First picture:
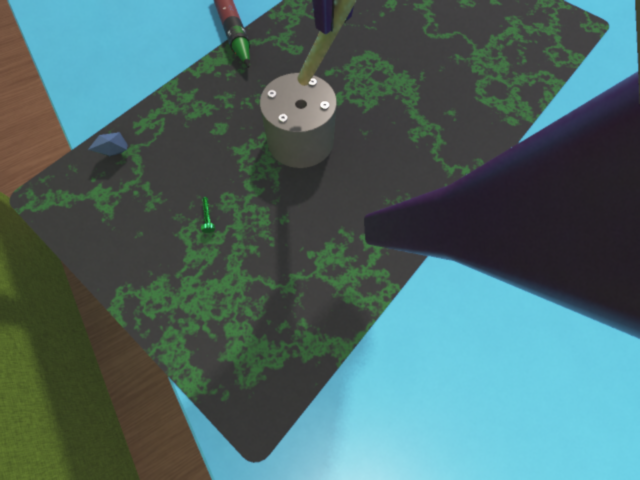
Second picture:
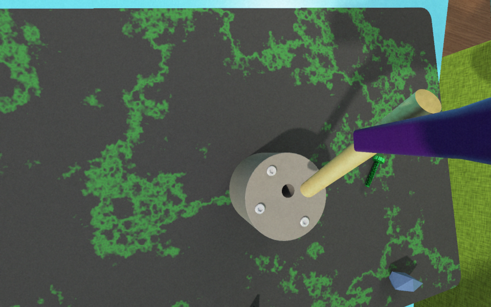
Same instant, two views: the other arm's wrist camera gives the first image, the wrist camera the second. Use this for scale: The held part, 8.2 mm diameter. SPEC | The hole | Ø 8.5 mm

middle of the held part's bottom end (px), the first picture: [303, 79]
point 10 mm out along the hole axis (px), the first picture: [300, 93]
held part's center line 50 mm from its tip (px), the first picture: [329, 30]

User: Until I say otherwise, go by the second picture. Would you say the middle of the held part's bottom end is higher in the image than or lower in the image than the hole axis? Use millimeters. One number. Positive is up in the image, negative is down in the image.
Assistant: +3.6

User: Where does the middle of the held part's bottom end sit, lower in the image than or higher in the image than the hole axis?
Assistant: higher
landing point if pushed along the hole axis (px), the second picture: [287, 184]

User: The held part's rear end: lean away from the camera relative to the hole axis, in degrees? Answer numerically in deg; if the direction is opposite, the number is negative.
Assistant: -9

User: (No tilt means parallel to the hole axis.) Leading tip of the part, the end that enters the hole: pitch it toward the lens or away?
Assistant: Toward the lens
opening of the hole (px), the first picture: [301, 104]
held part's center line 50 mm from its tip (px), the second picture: [365, 147]
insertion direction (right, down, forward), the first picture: [-0.01, 0.39, 0.92]
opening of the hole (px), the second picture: [288, 190]

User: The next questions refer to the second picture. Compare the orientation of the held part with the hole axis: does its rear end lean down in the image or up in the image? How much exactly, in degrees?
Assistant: up, 24°

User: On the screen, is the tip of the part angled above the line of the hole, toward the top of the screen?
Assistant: No
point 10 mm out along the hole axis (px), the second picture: [295, 193]
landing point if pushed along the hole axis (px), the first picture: [304, 107]
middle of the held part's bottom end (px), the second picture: [307, 189]
